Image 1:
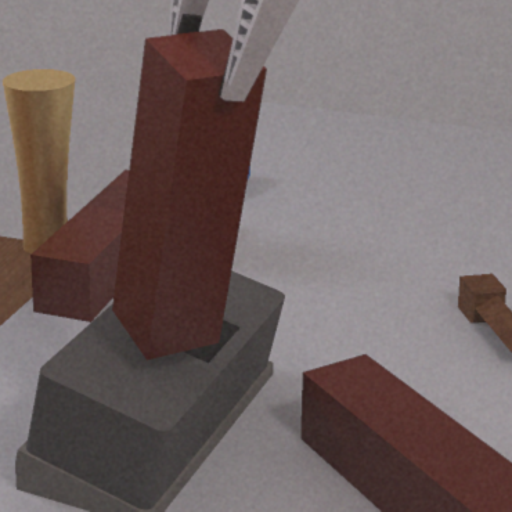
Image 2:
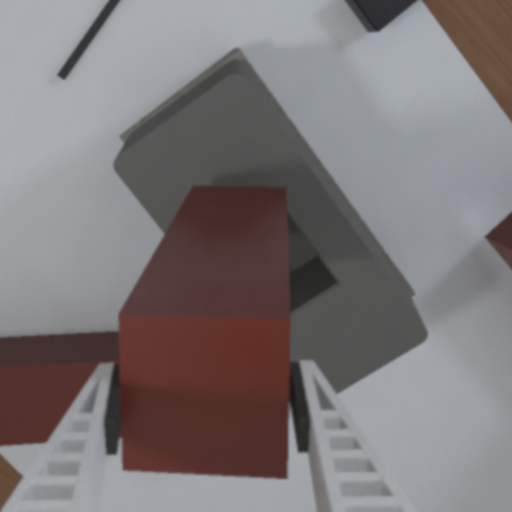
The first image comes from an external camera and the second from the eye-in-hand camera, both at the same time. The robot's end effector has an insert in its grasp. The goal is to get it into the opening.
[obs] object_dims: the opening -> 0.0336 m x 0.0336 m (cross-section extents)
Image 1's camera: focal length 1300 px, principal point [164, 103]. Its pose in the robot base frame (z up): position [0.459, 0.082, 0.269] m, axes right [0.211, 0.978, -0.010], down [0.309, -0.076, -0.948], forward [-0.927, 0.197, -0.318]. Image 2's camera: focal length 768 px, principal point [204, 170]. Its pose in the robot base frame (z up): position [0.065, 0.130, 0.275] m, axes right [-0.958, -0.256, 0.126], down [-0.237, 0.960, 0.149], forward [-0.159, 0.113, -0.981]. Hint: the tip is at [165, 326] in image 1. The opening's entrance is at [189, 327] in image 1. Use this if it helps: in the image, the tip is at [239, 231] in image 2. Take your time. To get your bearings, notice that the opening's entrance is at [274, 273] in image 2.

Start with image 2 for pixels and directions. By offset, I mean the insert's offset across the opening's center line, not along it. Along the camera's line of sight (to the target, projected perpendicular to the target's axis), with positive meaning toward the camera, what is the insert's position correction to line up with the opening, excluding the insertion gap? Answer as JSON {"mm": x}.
{"mm": -21}

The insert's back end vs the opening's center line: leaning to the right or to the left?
left

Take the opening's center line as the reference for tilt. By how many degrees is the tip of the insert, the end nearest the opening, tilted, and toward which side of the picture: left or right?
3° to the right

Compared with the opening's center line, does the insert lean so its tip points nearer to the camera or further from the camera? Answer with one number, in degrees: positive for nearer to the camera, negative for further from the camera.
-6

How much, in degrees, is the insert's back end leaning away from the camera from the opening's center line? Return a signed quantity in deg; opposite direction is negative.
-6

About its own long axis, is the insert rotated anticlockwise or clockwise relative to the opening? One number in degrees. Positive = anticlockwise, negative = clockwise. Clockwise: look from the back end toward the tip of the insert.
-36

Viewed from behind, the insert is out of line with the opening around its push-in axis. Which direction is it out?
Clockwise

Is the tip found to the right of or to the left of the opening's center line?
left

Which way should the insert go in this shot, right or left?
It should go right.
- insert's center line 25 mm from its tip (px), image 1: [172, 275]
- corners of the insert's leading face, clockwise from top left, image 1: [112, 310], [182, 294], [219, 342], [146, 360]
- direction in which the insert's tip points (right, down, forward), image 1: [-0.12, 0.87, 0.49]
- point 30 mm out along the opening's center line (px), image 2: [277, 310]
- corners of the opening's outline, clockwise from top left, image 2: [210, 263], [285, 212], [338, 283], [263, 330]
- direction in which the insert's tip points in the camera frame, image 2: [0.10, -0.18, 0.98]
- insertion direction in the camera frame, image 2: [0.05, -0.28, 0.96]
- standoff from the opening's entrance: 12 mm
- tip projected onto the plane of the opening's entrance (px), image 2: [239, 219]
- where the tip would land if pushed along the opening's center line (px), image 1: [159, 351]
